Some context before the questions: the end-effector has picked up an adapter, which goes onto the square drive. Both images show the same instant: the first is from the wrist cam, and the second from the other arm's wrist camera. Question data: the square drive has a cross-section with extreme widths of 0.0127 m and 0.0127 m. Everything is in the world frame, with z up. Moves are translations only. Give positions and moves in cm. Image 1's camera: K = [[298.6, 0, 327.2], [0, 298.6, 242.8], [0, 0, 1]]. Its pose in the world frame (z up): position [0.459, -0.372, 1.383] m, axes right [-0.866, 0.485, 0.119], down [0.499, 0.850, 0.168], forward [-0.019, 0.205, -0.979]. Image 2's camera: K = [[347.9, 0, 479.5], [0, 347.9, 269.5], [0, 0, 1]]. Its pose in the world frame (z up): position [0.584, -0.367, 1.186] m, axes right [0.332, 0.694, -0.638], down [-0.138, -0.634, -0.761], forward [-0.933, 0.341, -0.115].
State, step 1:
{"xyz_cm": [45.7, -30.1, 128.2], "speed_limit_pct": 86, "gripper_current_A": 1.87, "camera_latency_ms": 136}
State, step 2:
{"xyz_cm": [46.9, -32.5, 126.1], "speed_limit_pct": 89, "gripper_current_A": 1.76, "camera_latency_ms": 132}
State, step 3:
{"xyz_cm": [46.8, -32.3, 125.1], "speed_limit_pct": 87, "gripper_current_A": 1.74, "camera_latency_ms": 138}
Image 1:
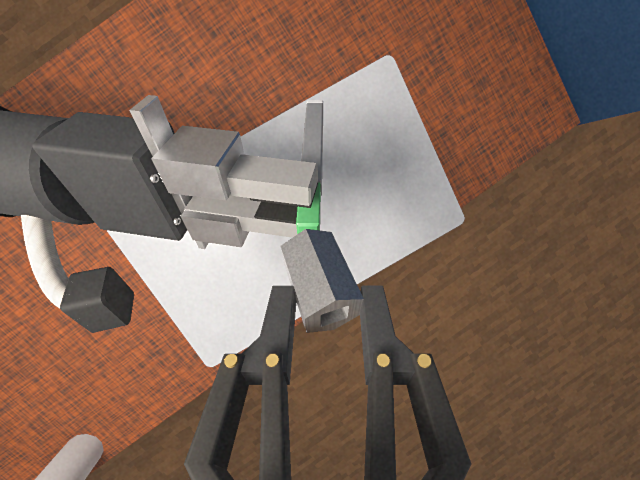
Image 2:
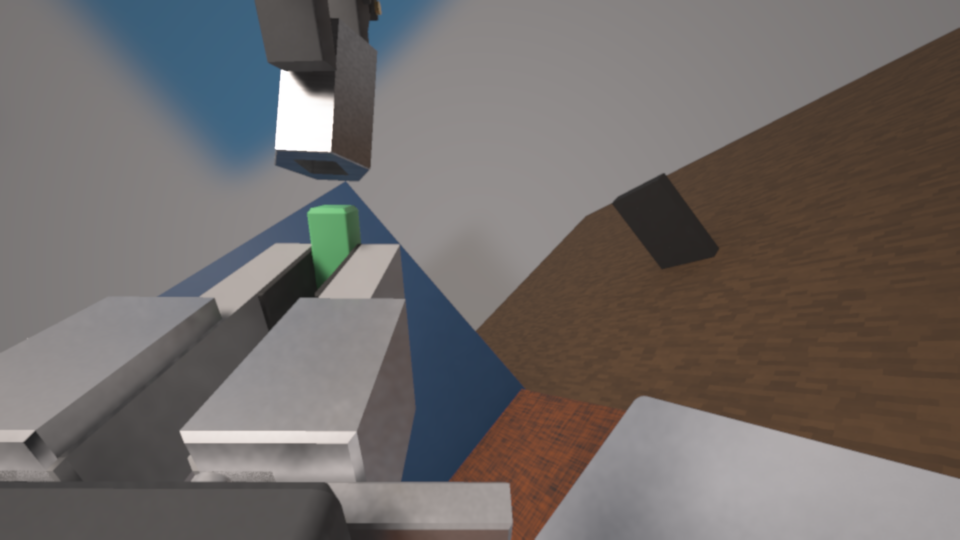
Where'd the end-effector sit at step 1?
[45.7, -30.1, 128.2]
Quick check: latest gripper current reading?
1.74 A
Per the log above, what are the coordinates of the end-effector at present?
[46.8, -32.3, 125.1]
